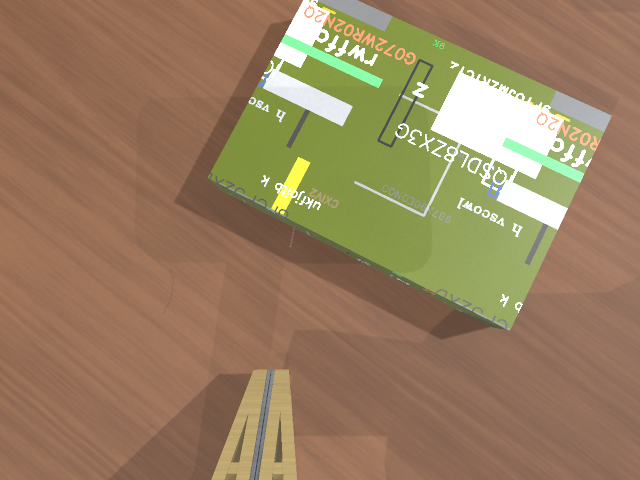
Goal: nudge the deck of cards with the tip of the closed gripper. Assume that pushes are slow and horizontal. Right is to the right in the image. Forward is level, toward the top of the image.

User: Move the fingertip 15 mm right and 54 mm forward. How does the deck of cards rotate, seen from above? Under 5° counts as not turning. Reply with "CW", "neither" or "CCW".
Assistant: CW

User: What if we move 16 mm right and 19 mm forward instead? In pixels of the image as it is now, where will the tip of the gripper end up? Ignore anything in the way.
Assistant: (332, 311)
